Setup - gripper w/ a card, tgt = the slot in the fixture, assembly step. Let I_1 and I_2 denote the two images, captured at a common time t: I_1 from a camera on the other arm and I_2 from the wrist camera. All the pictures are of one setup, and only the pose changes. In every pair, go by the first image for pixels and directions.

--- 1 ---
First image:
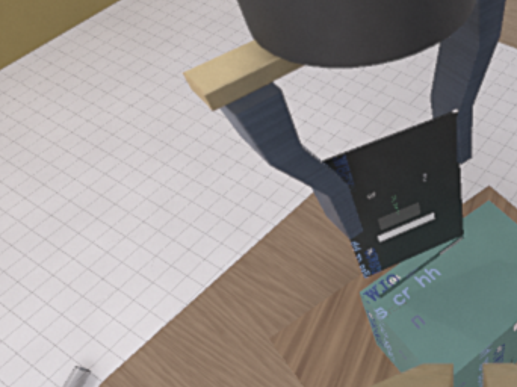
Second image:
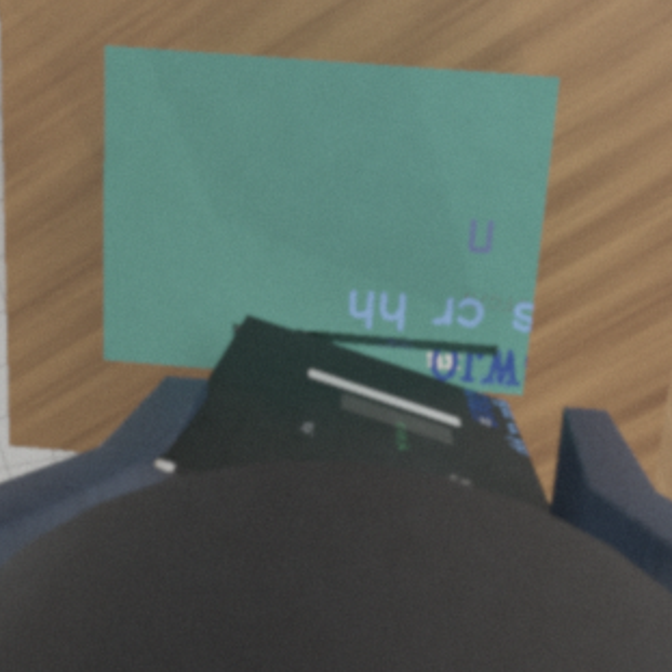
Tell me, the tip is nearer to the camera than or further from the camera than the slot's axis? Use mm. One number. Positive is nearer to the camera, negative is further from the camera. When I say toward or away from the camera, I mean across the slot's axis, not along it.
1.1
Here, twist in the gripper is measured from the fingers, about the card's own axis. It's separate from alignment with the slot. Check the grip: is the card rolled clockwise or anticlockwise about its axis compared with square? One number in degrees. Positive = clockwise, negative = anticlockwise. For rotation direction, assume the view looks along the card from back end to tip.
15
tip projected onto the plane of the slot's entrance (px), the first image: [416, 268]

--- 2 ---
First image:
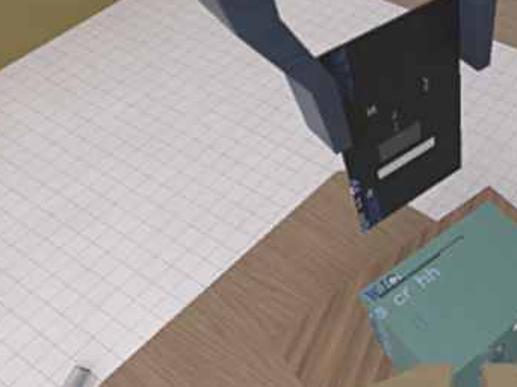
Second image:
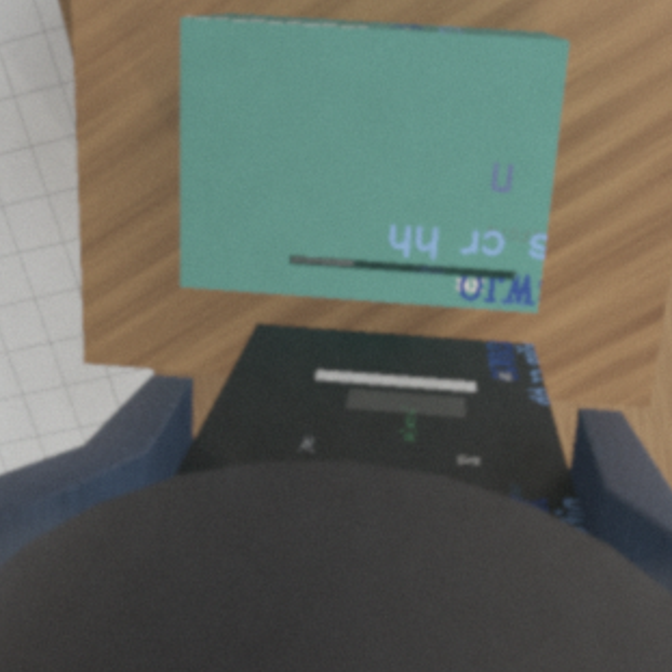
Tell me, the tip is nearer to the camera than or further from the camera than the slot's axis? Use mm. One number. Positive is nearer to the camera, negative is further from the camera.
0.0
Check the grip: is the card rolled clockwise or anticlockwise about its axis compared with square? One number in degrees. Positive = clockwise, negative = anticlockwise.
0
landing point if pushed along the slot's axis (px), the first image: [423, 265]

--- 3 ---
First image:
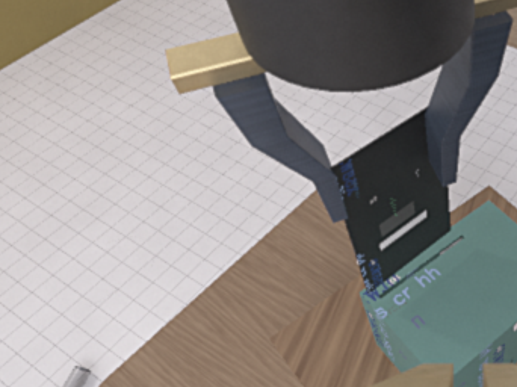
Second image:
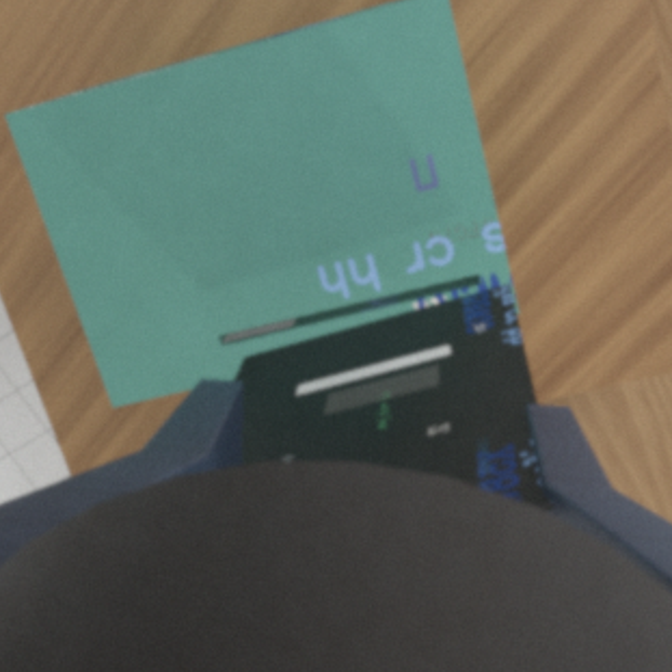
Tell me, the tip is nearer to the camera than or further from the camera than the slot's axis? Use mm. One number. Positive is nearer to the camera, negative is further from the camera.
2.6
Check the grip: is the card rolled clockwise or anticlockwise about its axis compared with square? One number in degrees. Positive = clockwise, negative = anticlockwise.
-21
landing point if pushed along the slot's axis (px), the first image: [412, 271]

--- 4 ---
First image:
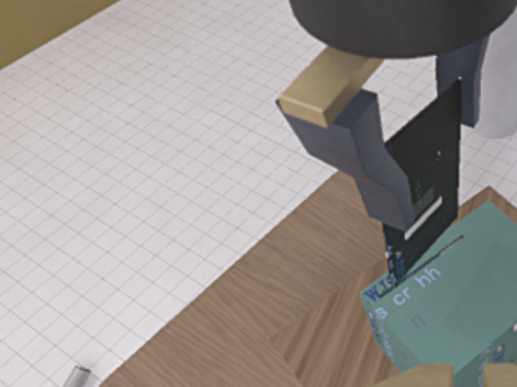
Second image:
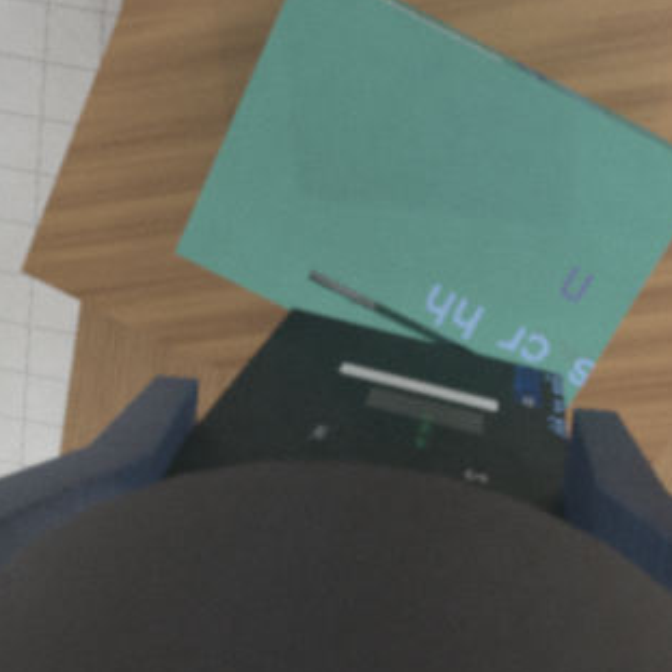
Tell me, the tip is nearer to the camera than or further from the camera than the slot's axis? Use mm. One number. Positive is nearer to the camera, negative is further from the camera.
1.5
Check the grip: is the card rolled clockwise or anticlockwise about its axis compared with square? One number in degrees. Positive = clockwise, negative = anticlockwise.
9
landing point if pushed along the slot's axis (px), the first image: [428, 267]
